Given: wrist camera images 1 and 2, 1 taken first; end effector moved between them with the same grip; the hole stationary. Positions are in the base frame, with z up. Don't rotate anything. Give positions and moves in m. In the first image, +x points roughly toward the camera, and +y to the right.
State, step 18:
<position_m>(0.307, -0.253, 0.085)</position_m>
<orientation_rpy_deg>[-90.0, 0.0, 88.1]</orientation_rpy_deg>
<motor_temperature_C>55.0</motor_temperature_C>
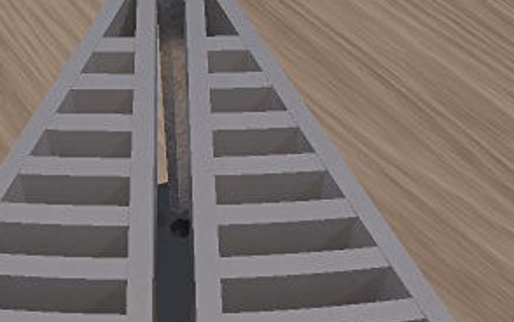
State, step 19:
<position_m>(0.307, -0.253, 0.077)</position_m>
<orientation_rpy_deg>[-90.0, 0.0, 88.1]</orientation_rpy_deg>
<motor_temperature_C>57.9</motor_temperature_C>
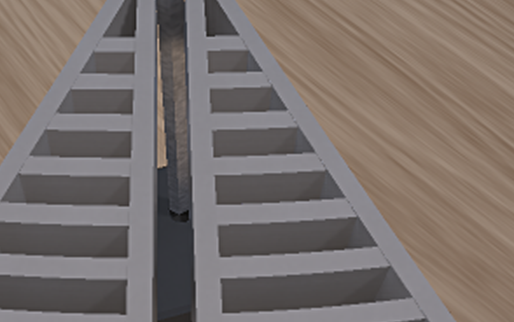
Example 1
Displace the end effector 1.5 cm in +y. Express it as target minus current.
(0.000, 0.015, 0.000)
